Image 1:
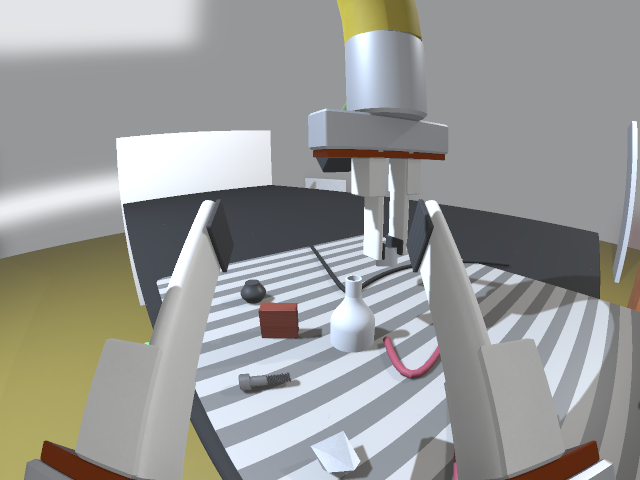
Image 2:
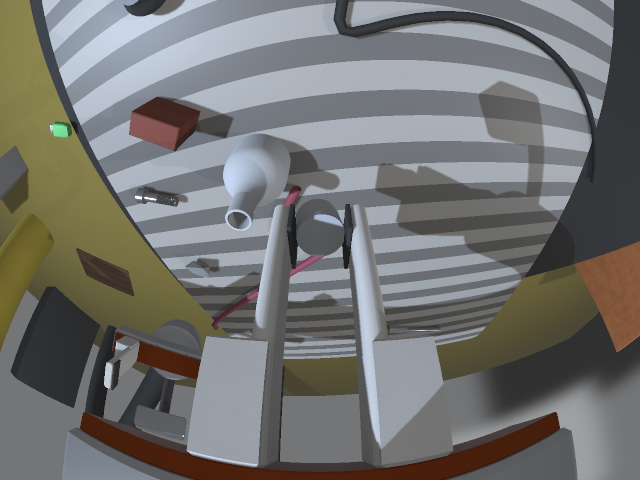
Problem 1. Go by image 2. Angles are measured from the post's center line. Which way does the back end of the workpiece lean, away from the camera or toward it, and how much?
Toward the camera, 15 degrees.
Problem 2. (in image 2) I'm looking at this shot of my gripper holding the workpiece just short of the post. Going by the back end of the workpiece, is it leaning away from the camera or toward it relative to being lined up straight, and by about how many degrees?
Toward the camera, 15°
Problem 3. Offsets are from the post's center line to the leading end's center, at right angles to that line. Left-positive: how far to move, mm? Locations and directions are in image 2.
36.0 mm
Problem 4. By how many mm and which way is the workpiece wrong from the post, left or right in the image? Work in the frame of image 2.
36.0 mm right
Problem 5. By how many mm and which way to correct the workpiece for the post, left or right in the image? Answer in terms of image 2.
36.0 mm left
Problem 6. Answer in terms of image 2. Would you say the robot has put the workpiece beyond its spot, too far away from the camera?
No
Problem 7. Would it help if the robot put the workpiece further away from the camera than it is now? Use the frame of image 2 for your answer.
Yes
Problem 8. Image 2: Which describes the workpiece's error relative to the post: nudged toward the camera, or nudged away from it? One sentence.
It's nudged toward the camera.
